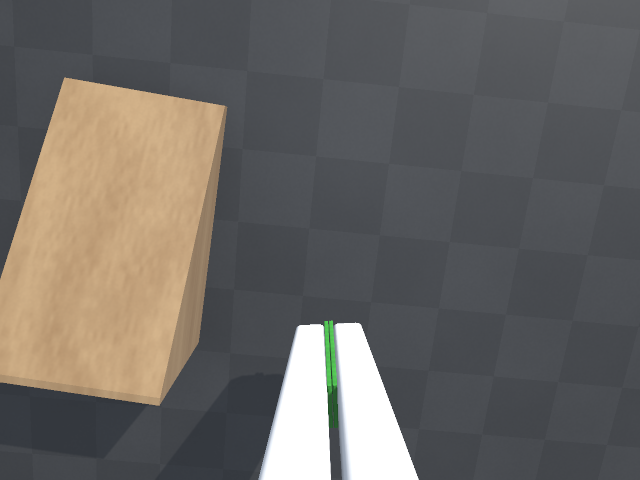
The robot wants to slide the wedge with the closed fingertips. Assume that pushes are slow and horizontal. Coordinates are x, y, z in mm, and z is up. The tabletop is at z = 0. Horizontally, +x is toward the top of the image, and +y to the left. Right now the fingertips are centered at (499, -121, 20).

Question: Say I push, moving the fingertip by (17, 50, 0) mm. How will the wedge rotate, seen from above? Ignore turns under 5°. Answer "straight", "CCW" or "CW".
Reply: straight
